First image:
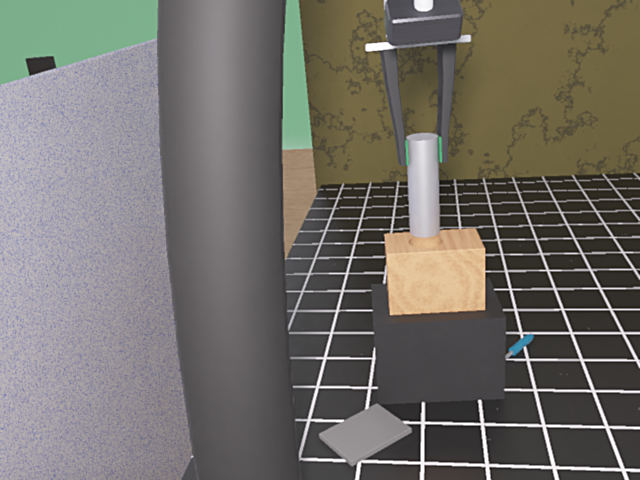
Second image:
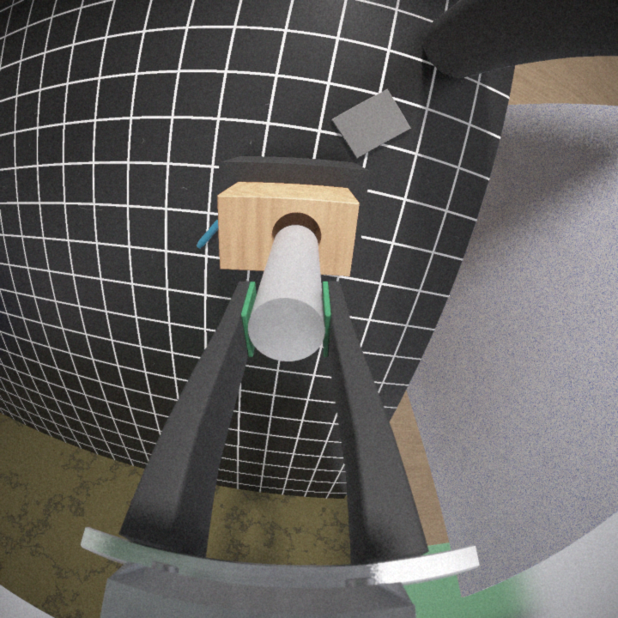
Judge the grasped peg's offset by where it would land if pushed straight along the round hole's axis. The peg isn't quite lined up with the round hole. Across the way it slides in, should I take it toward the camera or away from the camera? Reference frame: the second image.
toward
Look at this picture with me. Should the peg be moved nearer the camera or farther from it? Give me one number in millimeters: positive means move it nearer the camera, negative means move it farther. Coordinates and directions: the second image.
+4 mm
